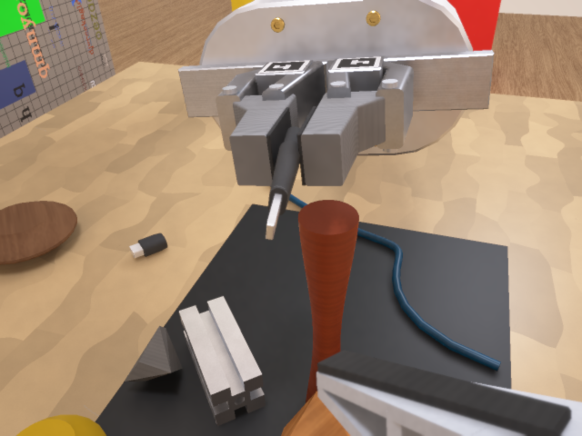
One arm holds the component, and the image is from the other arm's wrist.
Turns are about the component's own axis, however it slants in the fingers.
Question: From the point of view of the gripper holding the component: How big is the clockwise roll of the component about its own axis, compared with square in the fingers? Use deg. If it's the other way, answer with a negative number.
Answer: -13
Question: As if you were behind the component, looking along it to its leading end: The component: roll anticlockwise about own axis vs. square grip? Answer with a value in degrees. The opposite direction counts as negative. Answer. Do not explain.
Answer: +13
